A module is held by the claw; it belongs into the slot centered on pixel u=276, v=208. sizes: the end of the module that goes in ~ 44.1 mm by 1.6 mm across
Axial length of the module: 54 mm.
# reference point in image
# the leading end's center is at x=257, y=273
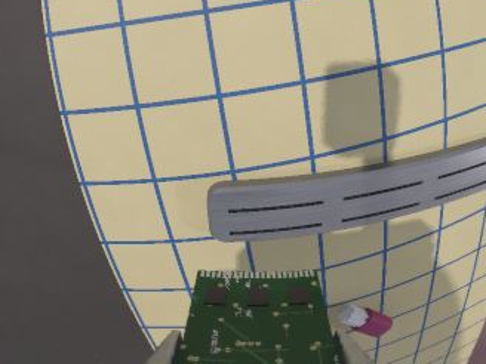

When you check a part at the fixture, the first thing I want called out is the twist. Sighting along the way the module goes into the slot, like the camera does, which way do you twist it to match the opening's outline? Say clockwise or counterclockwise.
counterclockwise
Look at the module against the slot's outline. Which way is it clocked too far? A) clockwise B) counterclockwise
A
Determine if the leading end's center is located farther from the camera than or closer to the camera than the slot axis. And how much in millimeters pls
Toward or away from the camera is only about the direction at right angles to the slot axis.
farther, 5 mm
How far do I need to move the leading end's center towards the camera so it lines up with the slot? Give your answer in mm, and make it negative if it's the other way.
5
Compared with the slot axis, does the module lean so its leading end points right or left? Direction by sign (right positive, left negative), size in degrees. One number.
4.7
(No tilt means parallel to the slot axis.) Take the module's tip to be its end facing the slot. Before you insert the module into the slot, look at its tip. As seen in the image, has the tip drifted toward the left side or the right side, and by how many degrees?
The right side, 4.7 degrees
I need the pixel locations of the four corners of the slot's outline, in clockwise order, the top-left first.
x=227, y=209, x=323, y=200, x=323, y=204, x=228, y=213
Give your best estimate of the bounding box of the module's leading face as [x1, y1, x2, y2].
[198, 269, 315, 272]
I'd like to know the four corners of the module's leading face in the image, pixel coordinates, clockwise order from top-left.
x=198, y=269, x=315, y=269, x=315, y=271, x=199, y=272
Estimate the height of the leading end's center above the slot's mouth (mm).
37 mm
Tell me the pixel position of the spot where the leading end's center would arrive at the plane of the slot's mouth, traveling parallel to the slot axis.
x=249, y=221
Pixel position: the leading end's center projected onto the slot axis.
x=290, y=257
